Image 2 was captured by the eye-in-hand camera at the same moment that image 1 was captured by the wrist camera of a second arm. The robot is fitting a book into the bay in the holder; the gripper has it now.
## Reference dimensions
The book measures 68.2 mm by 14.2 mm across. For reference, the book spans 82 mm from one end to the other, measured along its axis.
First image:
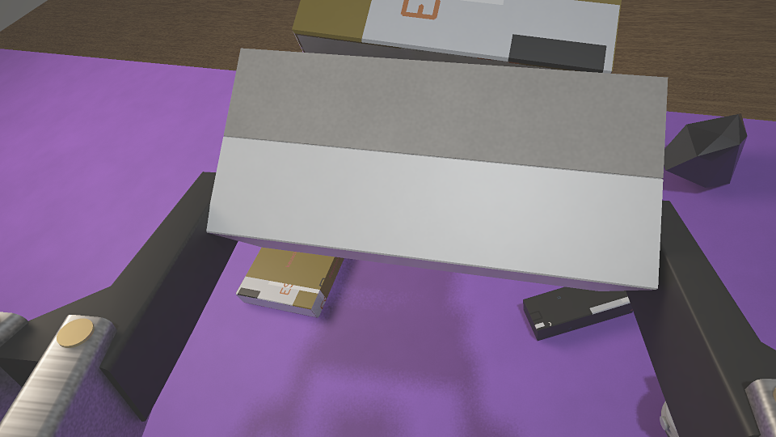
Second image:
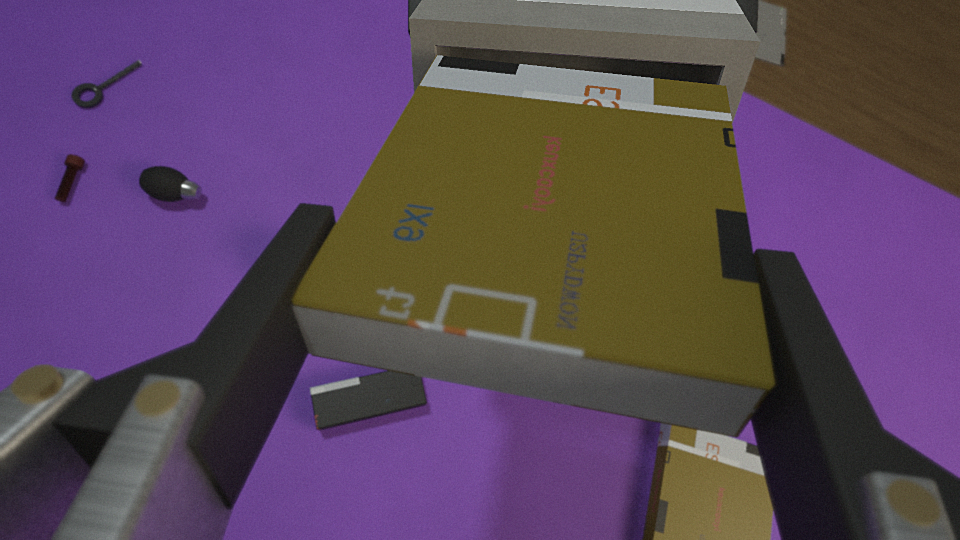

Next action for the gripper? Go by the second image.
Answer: Tilt the book's back end 4° right and 4° towards the camera, pivoting on its leading end. Then push it straight in.
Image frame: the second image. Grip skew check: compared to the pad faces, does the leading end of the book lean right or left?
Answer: Right
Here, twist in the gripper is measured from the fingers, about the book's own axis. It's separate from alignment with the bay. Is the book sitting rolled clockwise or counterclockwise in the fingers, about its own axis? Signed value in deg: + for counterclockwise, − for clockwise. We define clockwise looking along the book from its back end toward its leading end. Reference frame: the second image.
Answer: 0
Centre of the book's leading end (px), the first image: (442, 69)
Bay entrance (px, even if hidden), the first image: (441, 93)
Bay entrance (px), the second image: (572, 87)
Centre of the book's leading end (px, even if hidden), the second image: (572, 96)
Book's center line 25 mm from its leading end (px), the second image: (560, 153)
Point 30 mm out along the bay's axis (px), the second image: (568, 146)
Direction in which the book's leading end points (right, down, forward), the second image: [0.22, -0.70, 0.68]
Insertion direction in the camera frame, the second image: [0.14, -0.66, 0.74]
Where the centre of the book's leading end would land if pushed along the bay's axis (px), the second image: (573, 86)
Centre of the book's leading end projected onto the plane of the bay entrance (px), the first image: (440, 93)
